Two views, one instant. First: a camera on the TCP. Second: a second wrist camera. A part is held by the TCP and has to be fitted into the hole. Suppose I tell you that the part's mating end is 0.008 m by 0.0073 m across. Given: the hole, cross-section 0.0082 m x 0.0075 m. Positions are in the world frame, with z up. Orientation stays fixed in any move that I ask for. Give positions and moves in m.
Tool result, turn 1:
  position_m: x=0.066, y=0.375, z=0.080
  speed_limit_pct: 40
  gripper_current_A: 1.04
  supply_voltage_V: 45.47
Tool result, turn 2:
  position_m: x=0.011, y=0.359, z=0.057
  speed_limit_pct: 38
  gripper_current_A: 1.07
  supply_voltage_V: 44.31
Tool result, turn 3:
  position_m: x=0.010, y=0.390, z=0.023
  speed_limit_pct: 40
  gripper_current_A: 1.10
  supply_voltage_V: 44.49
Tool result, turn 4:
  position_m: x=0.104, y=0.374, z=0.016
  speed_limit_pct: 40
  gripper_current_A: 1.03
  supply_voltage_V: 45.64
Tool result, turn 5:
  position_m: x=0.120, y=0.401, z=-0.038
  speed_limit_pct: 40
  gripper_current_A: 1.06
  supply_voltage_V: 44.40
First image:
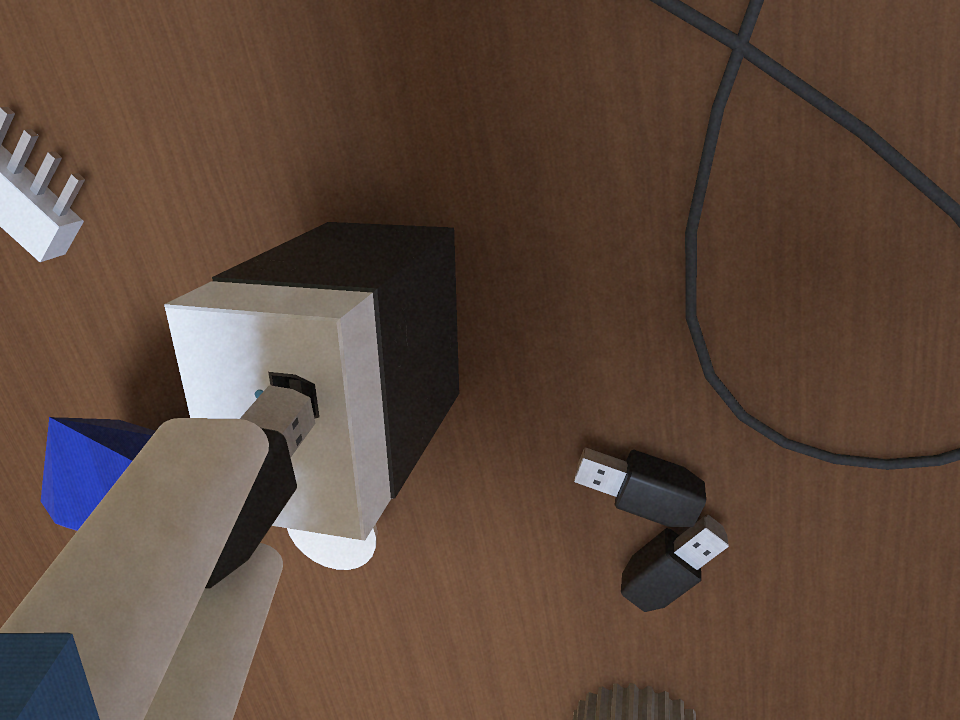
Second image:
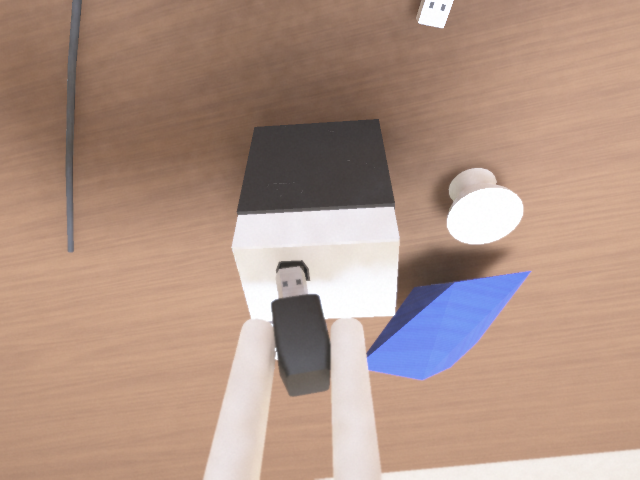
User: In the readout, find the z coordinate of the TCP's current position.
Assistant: -0.038 m

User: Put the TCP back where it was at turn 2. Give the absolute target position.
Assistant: x=0.011, y=0.359, z=0.057

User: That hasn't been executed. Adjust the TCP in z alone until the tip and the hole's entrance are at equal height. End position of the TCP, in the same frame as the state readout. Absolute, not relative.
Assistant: x=0.120, y=0.401, z=-0.041
